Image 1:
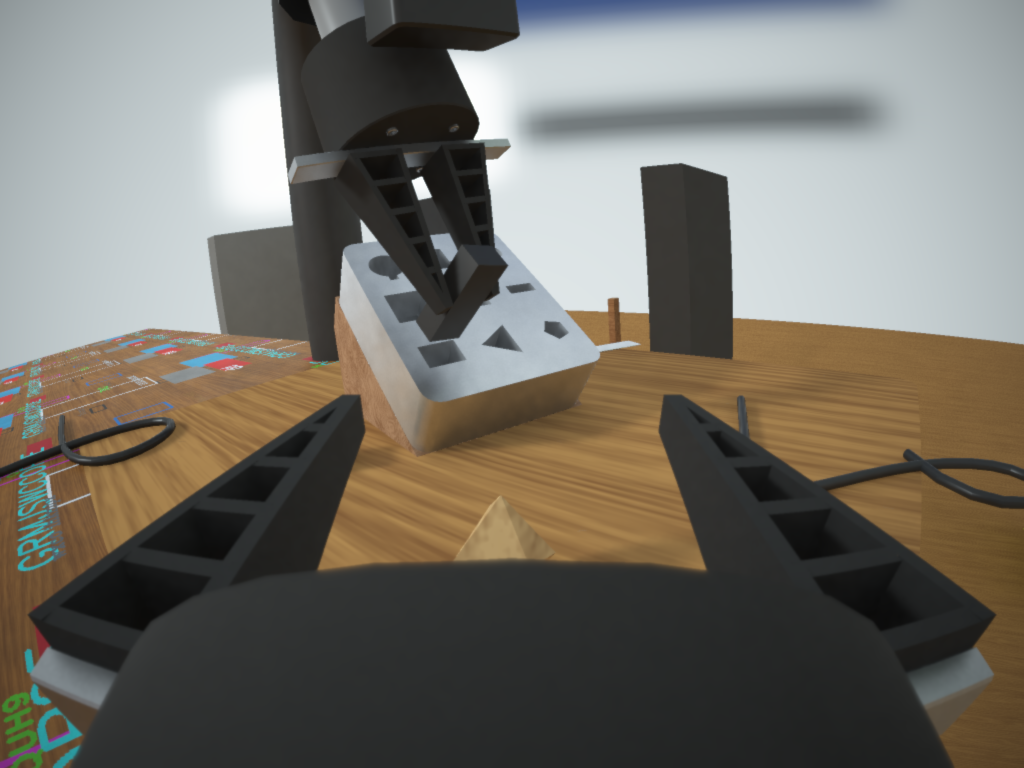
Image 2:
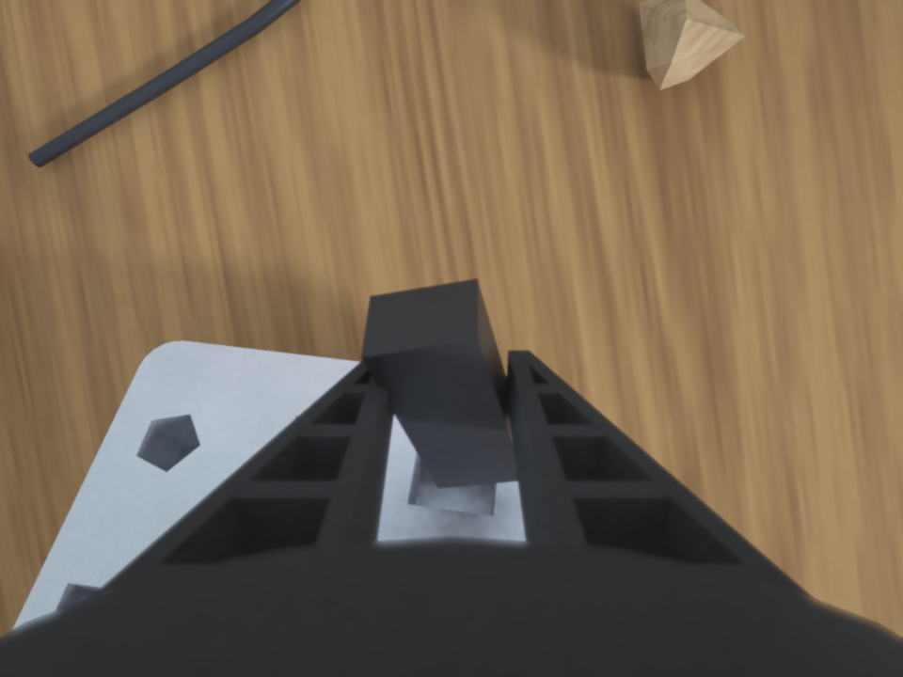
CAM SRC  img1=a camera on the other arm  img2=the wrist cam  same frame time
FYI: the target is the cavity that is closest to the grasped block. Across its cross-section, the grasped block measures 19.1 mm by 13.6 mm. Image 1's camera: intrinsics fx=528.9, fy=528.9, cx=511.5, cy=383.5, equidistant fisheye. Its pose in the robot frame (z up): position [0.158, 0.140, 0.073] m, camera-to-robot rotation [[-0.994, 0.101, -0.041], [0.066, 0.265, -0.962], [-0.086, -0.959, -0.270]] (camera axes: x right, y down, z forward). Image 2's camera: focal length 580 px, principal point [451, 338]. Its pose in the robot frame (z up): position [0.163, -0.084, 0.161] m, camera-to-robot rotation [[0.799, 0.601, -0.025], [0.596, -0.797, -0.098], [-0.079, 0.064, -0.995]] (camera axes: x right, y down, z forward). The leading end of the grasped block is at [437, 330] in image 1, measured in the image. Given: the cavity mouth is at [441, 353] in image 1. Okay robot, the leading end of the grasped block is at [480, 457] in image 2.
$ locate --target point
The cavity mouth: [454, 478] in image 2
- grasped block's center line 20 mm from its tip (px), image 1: [456, 300]
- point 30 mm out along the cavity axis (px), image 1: [452, 308]
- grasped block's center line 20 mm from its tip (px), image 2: [459, 409]
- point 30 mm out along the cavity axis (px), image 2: [455, 431]
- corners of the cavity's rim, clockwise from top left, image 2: [417, 444], [499, 454], [493, 515], [407, 504]
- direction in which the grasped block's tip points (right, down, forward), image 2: [0.24, 0.63, 0.74]
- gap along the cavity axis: 1.75 cm
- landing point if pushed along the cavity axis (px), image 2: [477, 482]
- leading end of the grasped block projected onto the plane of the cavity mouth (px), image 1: [431, 355]
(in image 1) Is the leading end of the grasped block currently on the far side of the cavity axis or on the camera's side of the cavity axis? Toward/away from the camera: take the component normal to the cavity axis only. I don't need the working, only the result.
camera's side
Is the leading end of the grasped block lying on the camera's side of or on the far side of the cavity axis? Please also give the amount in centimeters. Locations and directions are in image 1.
camera's side, 0.32 cm
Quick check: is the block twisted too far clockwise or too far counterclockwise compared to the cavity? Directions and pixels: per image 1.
counterclockwise
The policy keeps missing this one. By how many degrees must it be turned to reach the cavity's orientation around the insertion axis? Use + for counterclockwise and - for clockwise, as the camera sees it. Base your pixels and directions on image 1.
-7.7°
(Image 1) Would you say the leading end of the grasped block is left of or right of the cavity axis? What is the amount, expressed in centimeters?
left, 0.48 cm
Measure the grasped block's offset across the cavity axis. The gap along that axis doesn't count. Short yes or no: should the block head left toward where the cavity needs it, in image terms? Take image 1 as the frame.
No
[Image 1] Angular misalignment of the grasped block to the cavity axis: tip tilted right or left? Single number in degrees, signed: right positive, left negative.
-15.7
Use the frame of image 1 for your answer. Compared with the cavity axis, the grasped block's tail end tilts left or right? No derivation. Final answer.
right
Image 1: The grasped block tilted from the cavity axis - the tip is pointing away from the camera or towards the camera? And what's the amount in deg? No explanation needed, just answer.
towards, 3.4 degrees
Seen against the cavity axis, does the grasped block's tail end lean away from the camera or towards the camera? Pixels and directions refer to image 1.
away
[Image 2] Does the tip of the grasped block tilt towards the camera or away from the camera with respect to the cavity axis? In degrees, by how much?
towards, 7.2 degrees
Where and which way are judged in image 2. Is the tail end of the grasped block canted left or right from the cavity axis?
left
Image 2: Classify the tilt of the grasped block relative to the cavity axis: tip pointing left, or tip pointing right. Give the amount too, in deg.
right, 14.4 degrees
